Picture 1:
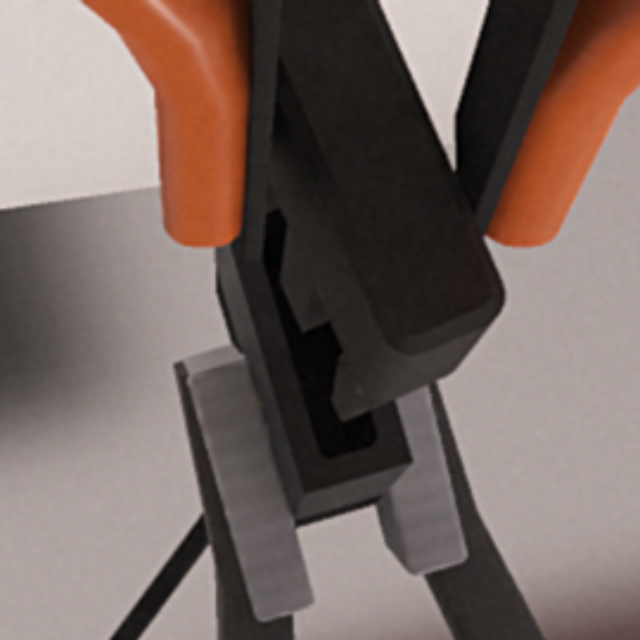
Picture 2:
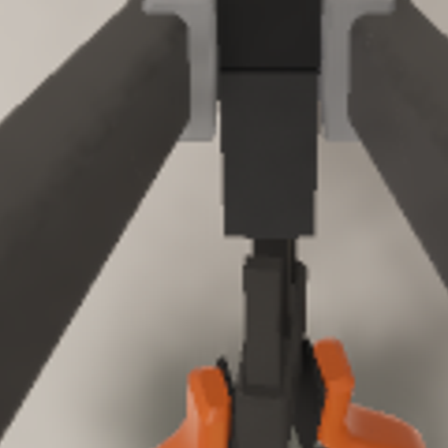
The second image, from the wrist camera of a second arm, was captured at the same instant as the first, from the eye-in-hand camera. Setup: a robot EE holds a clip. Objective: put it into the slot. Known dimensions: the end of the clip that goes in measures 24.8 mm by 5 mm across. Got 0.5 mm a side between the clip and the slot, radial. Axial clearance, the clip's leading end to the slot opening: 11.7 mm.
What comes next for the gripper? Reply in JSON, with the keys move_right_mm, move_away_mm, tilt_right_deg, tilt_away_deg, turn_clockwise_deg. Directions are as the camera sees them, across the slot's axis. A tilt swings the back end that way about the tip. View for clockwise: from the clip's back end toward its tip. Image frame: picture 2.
{"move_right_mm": -0.4, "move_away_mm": -0.1, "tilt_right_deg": 0, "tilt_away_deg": 0, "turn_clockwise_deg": 7}
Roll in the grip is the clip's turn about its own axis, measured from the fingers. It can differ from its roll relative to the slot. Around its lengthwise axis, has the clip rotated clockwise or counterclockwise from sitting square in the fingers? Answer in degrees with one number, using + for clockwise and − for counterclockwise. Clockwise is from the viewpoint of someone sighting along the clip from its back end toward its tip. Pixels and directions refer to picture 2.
-23.8
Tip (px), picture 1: (316, 296)
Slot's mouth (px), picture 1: (313, 325)
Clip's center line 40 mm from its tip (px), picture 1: (354, 143)
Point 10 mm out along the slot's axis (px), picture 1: (319, 301)
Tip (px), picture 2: (272, 208)
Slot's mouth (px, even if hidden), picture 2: (269, 149)
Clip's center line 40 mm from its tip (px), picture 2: (272, 376)
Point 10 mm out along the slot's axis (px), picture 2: (269, 201)
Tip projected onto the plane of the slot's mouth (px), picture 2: (272, 148)
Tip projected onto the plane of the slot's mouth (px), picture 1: (309, 325)
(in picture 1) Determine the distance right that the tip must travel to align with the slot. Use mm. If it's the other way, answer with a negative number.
0.4
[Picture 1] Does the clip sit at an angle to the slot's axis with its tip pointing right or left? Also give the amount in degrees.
0.0 degrees
